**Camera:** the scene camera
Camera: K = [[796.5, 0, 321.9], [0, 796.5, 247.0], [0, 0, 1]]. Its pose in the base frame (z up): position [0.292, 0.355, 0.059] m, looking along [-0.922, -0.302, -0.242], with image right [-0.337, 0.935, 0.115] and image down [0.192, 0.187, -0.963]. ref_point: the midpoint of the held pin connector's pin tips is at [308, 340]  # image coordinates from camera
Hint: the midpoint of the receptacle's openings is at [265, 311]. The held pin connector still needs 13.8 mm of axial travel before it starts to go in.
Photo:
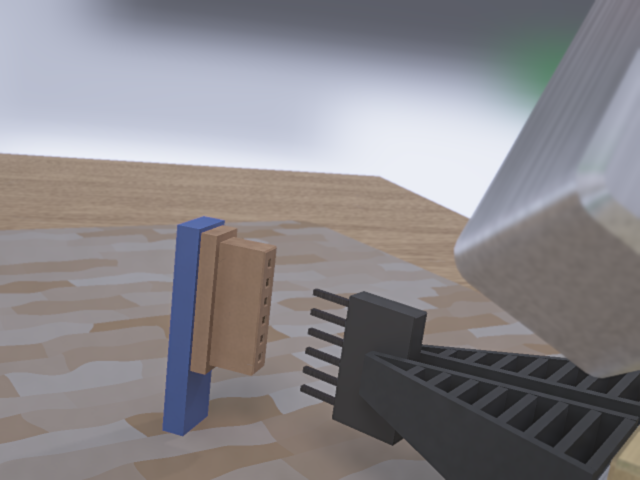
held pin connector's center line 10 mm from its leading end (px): [341, 353]
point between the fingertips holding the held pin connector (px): [376, 367]
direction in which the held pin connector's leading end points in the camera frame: [-0.81, -0.25, 0.53]
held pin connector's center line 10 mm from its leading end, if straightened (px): [346, 349]
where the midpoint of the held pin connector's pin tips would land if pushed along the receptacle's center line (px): [257, 328]
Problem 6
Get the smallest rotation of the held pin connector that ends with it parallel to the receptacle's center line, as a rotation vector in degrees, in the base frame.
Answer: [1, 0, 15]
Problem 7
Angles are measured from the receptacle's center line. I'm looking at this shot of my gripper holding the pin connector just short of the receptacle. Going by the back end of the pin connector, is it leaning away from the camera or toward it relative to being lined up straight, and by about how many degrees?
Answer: Toward the camera, 14°
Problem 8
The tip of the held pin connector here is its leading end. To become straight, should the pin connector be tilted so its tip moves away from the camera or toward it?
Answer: It should be tilted so its tip moves toward the camera.
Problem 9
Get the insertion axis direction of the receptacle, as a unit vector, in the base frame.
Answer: [0.00, -1.00, 0.00]
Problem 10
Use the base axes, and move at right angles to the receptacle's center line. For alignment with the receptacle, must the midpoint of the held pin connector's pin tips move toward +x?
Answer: no
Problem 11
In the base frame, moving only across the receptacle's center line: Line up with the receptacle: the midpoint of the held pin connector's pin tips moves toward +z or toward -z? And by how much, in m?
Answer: 0.003 m +z
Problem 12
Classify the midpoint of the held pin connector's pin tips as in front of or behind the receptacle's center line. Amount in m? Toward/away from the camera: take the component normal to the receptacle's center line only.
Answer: 0.003 m in front
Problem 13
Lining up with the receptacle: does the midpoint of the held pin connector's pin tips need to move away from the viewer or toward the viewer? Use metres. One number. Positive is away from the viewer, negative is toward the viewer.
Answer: 0.003
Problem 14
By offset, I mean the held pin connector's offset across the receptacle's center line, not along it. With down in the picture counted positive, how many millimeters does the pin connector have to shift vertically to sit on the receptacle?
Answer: -5 mm
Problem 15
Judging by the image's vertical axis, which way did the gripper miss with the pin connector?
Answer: Down
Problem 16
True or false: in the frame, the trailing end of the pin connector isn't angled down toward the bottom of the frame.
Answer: False
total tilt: 15 degrees
